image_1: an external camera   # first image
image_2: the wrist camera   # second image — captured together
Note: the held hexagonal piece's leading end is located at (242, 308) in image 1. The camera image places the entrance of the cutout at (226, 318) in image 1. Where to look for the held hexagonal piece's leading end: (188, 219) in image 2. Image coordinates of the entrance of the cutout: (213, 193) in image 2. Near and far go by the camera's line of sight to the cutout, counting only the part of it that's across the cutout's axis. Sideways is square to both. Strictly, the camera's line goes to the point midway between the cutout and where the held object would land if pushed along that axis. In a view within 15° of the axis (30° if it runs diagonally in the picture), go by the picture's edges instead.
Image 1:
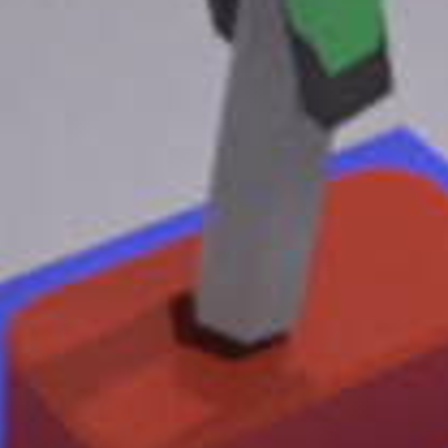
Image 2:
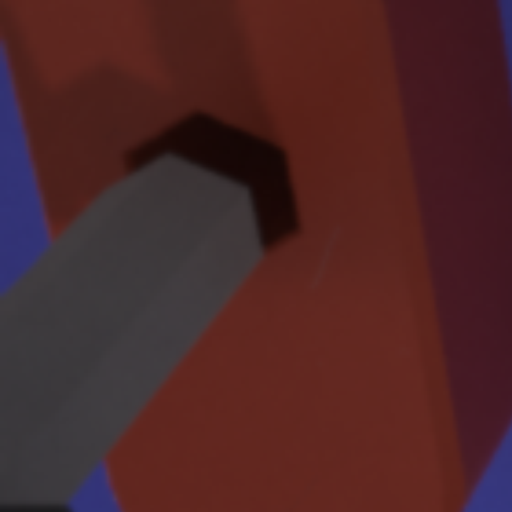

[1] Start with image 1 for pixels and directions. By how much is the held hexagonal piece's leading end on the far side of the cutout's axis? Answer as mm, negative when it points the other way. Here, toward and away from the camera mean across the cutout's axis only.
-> 0
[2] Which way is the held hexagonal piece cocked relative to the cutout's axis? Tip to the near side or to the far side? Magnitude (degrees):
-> Near side, 2.6°
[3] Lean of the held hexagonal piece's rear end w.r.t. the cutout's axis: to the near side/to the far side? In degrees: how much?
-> Far side, 2.6°
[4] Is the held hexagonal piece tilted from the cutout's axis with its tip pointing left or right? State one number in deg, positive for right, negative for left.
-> -2.9
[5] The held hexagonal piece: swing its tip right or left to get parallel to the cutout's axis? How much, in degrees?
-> Right, 2.9°
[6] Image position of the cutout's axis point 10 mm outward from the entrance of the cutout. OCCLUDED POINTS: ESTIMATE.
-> (233, 256)
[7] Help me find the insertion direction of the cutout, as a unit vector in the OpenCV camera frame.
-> [-0.04, 0.74, 0.67]
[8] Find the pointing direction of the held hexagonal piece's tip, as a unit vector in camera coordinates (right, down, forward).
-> [-0.09, 0.76, 0.64]
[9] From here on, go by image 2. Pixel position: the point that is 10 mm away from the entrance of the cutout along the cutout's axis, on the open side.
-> (146, 259)
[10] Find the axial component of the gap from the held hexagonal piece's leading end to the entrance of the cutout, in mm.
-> 2 mm
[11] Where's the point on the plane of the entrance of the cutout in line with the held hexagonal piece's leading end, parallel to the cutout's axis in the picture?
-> (201, 206)
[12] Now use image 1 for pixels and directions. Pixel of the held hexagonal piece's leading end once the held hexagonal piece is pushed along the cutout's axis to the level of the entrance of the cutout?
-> (241, 320)
